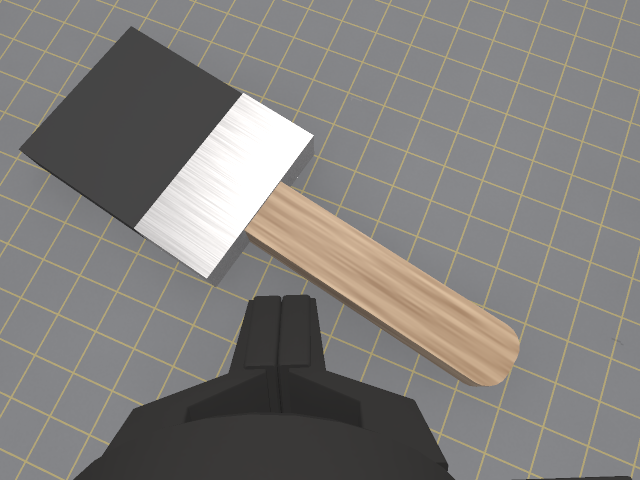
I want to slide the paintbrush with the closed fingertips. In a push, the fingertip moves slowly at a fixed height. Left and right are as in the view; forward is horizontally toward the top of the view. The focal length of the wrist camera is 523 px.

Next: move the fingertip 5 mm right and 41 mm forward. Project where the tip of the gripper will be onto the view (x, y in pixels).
[303, 187]

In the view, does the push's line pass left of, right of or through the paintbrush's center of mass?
Right of it

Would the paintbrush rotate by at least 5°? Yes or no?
Yes
